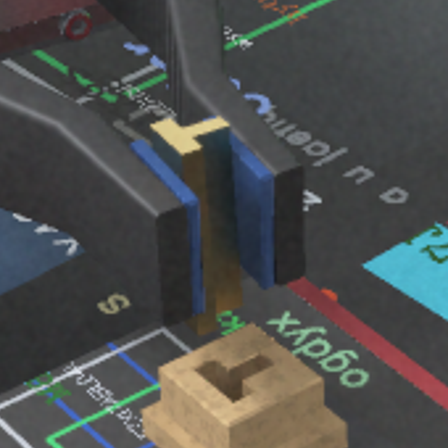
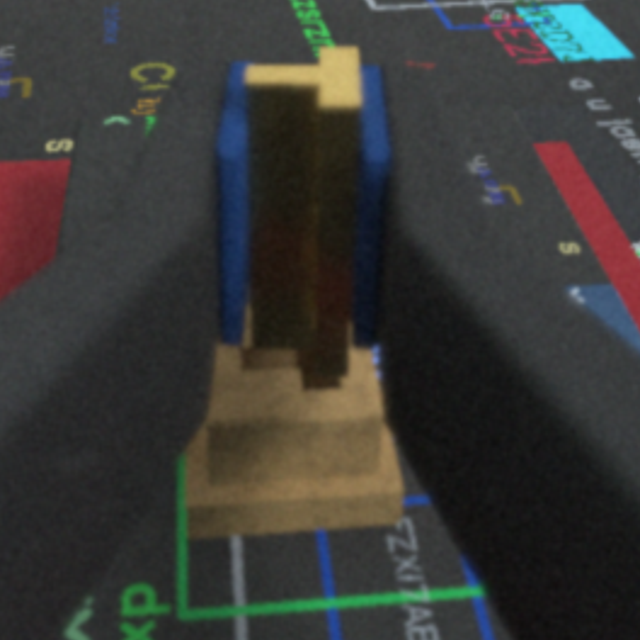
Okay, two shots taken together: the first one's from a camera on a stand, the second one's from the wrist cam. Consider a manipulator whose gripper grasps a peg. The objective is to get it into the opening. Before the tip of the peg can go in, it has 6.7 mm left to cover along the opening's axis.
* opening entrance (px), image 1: (240, 371)
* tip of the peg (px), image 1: (211, 311)
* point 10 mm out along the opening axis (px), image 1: (236, 308)
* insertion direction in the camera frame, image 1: [-0.03, 0.70, 0.71]
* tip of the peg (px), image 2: (299, 339)
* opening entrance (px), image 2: (287, 355)
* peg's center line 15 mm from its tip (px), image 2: (301, 197)
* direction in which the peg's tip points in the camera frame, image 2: [-0.01, 0.85, 0.52]
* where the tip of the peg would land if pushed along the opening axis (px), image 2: (297, 397)
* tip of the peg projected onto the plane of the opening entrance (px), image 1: (214, 352)

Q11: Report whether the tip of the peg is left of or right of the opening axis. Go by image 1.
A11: left

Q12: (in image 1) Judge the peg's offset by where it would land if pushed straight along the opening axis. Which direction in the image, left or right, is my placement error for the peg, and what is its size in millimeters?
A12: Left, 3.2 mm

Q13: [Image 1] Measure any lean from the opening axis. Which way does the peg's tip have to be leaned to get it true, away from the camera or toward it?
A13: Away

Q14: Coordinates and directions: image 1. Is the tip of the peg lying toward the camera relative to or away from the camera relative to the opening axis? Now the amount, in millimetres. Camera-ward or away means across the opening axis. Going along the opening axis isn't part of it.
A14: 4.1 mm away

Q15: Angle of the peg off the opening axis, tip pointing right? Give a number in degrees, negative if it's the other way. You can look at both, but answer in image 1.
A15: 0

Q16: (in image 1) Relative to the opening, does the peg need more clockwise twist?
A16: No.
